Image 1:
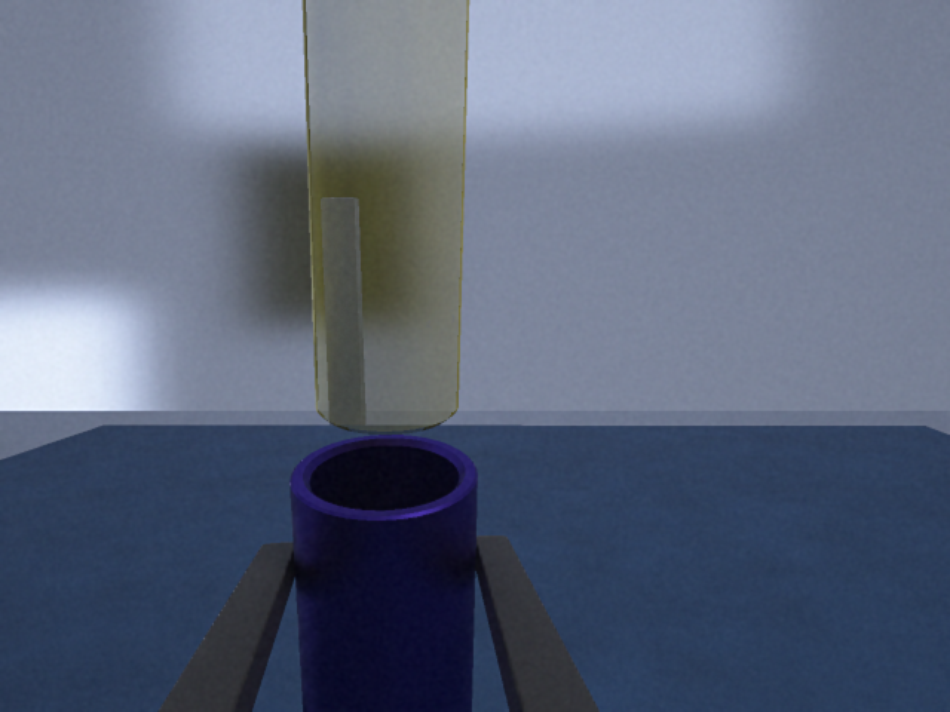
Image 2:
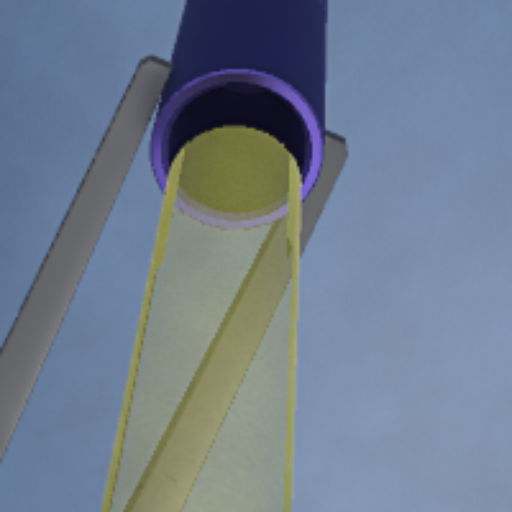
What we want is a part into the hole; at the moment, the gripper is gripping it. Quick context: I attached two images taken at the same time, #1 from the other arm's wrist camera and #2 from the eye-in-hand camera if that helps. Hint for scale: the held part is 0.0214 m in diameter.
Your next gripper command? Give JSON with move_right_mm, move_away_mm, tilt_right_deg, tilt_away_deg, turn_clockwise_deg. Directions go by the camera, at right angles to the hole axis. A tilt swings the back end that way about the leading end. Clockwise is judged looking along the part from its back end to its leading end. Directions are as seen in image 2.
{"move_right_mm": -0.4, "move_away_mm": -0.6, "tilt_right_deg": -1, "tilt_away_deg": 0, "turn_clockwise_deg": 0}

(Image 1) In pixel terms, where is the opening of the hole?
(385, 470)

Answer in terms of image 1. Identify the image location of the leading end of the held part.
(388, 409)

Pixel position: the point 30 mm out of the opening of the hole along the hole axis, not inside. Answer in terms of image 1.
(382, 280)

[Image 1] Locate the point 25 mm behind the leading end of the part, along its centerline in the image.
(387, 244)

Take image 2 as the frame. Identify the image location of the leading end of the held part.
(233, 185)

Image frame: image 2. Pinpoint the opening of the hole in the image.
(235, 153)

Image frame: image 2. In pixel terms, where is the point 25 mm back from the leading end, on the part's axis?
(224, 266)

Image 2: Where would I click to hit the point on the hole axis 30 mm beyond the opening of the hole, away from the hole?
(223, 243)

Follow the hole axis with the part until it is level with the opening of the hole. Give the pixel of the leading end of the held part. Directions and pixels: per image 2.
(237, 157)

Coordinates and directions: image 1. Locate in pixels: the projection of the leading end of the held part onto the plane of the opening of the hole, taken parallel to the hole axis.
(388, 471)

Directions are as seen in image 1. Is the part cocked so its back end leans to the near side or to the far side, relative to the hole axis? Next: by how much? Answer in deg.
0.0 degrees
